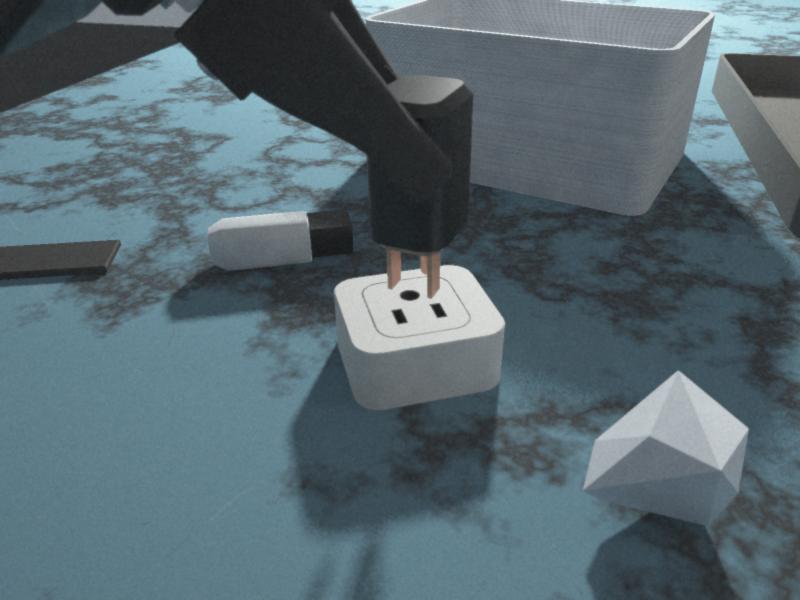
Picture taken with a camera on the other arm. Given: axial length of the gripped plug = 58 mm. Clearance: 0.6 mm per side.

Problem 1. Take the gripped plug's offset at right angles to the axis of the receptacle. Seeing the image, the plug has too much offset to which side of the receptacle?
The right
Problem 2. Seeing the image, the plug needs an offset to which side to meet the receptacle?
The left
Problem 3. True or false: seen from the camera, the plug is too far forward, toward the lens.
True
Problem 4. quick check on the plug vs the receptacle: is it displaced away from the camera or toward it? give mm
toward the camera, 5.0 mm
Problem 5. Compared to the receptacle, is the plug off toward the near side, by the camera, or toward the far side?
Toward the near side, 5.0 mm.
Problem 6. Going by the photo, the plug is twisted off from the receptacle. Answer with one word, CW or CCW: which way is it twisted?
CW
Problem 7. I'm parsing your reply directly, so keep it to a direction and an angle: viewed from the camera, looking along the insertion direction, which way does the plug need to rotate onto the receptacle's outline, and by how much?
counterclockwise 40°
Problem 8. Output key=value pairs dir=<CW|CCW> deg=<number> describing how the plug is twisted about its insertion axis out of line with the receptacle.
dir=CW deg=40
